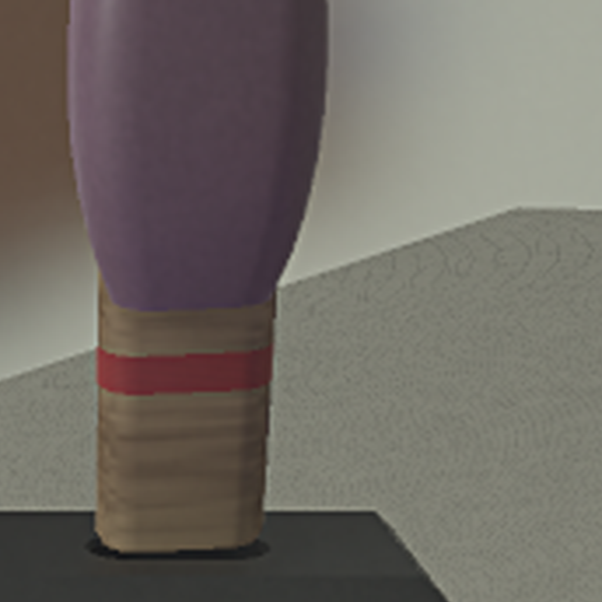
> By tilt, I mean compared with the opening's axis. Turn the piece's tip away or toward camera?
toward
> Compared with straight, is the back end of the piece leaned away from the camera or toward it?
Toward the camera
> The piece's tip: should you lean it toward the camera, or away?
toward
